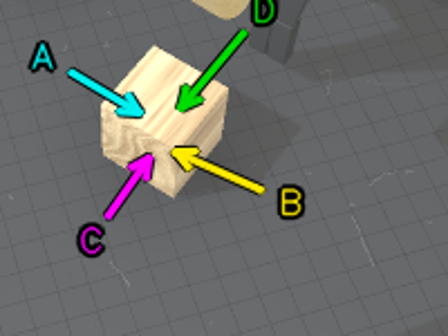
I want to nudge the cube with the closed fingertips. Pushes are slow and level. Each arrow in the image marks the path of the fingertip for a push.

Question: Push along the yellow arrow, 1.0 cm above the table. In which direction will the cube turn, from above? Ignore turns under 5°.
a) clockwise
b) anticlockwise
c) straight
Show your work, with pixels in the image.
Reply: The push goes from [261, 190] to [175, 152].
In the image, it goes mostly left.
The center of mass is at [163, 122]. Projected to the push's height, it's at [163, 132].
The push's line passes below the center of mass.
Pushing left, below the center of mass, turns it clockwise.
Answer: a
